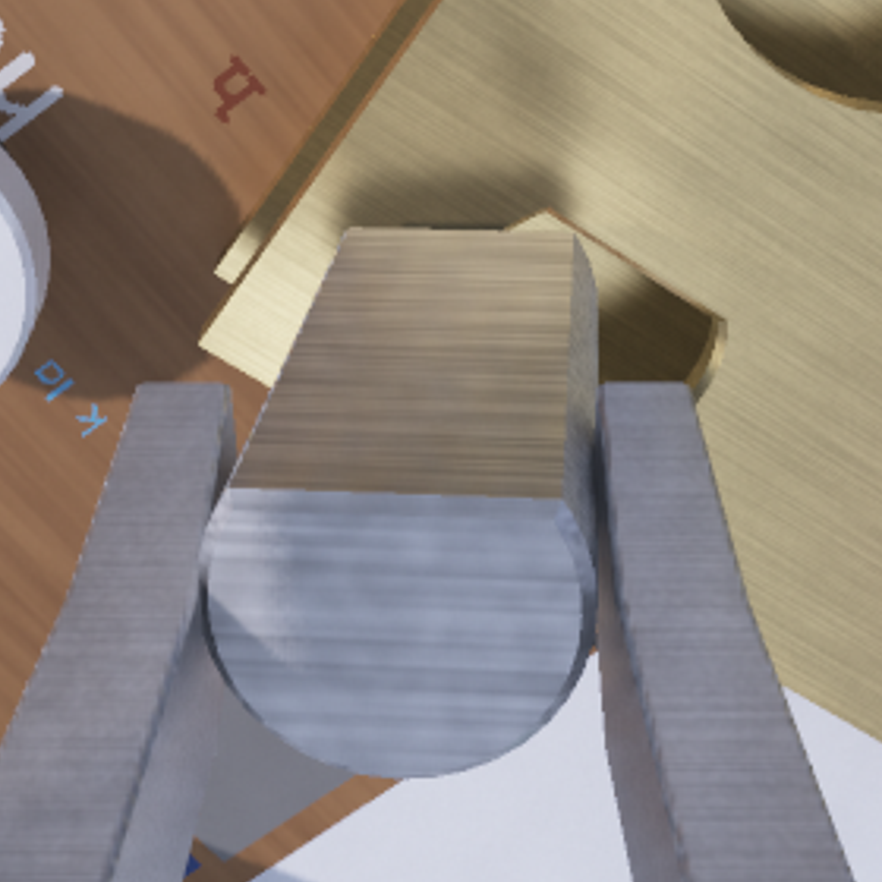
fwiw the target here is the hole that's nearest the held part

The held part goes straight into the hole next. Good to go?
Not yet. Swing the held part's tail end 5.8 deg right and 6.6 deg away from the camera, pivoting on its tip. Twist it 34.8 deg clockwise, as seen from its tail end. Shift the held part 14.2 mm right and 11.2 mm away from the camera. Then push it straight in.
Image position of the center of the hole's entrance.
(588, 330)
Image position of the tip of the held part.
(461, 300)
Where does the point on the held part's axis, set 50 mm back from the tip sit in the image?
(417, 498)
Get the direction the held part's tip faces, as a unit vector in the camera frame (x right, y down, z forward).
[0.08, -0.22, 0.97]
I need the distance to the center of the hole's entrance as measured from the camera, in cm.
21.3 cm
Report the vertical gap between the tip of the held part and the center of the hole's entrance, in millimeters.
9.0 mm
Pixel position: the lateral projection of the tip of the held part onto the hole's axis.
(597, 364)
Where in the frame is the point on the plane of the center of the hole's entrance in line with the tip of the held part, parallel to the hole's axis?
(458, 268)
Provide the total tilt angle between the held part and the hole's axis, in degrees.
8.8 deg
